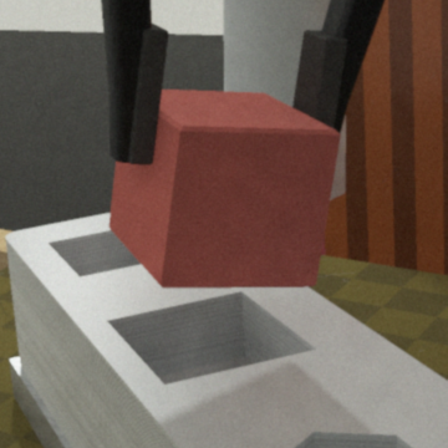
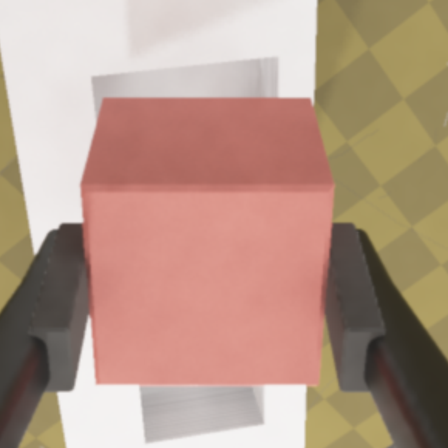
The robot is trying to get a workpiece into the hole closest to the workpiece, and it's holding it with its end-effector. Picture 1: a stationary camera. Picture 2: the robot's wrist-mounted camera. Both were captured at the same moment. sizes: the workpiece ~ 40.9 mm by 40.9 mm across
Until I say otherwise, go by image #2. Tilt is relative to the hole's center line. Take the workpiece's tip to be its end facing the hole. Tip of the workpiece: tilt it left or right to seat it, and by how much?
Left by 9°

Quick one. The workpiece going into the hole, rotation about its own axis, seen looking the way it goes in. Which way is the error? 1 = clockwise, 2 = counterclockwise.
1

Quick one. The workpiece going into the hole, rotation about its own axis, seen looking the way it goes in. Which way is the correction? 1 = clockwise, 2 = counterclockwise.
2

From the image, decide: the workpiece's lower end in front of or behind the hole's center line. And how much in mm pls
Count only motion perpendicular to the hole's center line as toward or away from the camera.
in front, 2.8 mm

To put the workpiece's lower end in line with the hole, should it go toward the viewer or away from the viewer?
away

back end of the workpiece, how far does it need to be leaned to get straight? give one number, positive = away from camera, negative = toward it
+6°
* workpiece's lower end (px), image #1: [206, 258]
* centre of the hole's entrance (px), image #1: [206, 334]
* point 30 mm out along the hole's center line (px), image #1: [198, 229]
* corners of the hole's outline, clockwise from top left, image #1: [106, 320], [241, 291], [316, 349], [164, 384]
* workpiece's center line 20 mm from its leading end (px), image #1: [216, 185]
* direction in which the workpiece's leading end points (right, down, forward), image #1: [-0.08, 0.97, 0.25]
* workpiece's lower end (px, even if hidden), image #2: [207, 188]
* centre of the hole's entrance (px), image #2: [190, 151]
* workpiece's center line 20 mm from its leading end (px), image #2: [207, 235]
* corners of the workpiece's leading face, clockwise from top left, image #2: [108, 100], [305, 100], [295, 267], [118, 267]
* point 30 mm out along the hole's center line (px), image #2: [216, 216]
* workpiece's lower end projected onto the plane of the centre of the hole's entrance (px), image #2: [188, 140]
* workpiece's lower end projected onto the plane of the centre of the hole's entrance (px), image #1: [212, 338]

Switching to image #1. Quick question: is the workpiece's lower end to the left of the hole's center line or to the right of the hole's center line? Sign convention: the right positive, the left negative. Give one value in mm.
1.5

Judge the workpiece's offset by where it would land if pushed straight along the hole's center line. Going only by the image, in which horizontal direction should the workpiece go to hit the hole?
Leftward
